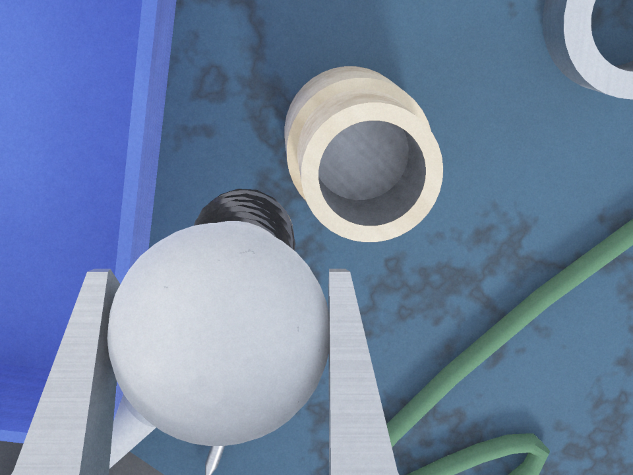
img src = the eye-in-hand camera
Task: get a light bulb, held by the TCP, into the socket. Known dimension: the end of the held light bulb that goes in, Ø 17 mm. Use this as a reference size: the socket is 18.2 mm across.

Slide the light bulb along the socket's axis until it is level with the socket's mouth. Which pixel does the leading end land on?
(245,230)
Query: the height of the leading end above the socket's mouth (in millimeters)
3 mm
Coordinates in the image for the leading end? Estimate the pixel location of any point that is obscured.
(245,235)
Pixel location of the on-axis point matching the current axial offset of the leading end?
(374,178)
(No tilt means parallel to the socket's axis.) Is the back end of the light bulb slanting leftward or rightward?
It slants leftward.
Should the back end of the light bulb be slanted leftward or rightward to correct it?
It should be slanted rightward.
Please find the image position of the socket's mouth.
(372,174)
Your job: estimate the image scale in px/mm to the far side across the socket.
5.8
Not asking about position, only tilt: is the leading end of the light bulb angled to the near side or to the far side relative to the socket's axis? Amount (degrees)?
Near side, 2°
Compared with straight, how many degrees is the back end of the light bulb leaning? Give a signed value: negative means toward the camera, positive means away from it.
+2°
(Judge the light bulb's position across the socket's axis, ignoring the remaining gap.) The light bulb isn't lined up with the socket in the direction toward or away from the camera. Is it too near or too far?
Too far
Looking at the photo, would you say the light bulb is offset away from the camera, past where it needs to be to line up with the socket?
Yes
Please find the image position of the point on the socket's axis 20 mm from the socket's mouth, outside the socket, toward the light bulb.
(390,206)
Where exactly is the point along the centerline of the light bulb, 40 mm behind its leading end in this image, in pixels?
(215,353)
